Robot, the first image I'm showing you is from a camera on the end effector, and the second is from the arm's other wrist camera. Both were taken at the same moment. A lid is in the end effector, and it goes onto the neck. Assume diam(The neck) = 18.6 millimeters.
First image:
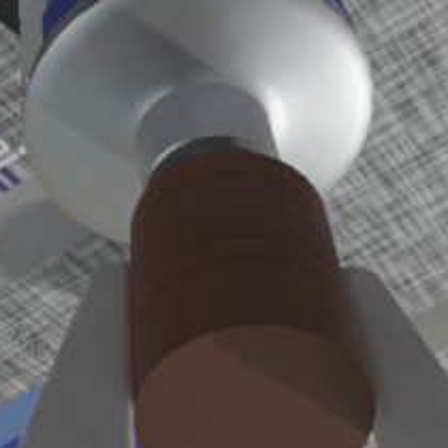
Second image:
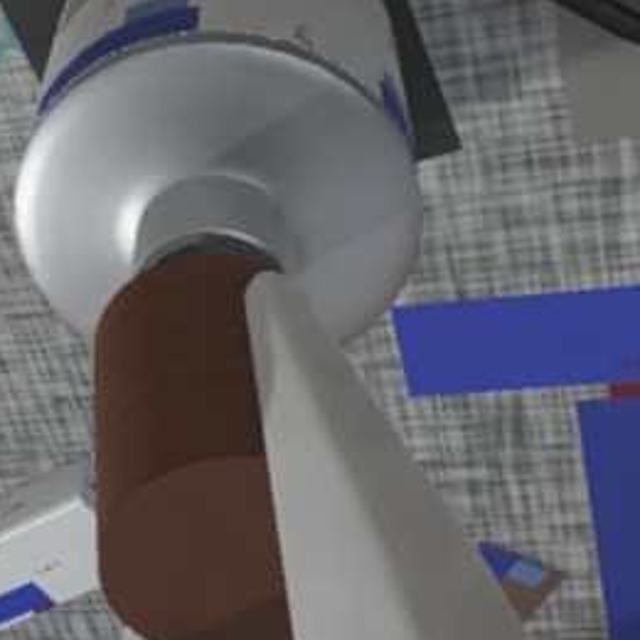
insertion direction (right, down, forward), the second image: [0.12, -0.51, 0.85]
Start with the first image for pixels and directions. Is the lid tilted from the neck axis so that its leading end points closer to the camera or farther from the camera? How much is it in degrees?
farther, 6.4°
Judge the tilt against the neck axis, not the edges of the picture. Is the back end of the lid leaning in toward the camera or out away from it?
toward
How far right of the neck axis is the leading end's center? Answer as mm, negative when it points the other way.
0.5
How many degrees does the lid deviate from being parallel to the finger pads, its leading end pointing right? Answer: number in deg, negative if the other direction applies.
0.0
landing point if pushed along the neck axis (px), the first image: (219, 189)
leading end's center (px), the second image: (206, 347)
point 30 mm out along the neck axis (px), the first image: (255, 372)
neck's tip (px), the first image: (214, 190)
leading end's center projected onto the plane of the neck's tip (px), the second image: (209, 302)
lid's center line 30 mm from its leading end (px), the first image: (253, 413)
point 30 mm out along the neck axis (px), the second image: (200, 496)
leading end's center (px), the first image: (228, 231)
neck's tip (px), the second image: (211, 298)
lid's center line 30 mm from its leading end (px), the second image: (235, 557)
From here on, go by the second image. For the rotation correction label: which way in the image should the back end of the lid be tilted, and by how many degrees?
Left, 6.7°
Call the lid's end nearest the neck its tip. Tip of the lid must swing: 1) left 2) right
2
